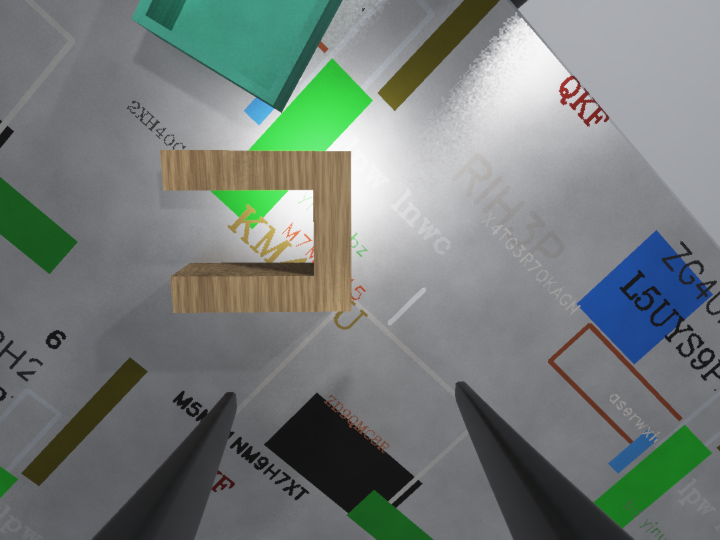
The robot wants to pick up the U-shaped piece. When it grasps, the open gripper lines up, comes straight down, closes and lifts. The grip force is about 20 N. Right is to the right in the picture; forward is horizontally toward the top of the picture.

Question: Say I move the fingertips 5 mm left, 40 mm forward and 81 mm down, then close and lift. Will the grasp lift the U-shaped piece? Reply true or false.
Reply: true

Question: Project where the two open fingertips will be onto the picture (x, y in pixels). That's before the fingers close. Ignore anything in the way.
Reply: (256, 237) and (408, 231)

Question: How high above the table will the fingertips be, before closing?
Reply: 18 mm

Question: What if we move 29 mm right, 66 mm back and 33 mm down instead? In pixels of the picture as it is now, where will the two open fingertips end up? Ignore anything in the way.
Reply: (331, 507) and (498, 498)

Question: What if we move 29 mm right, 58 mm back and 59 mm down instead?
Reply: (333, 453) and (482, 445)

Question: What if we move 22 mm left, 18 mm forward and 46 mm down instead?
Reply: (202, 305) and (377, 298)

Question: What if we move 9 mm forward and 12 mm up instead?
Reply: (226, 390) and (465, 379)
